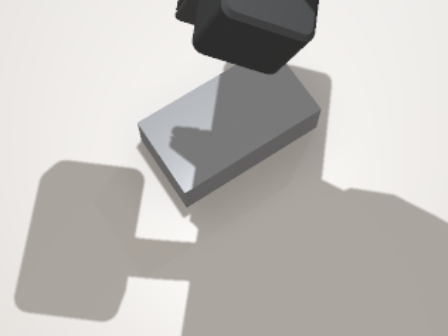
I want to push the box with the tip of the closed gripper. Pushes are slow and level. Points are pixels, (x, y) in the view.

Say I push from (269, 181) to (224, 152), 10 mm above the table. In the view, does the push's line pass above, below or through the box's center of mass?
Below it

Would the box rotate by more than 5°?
Yes.
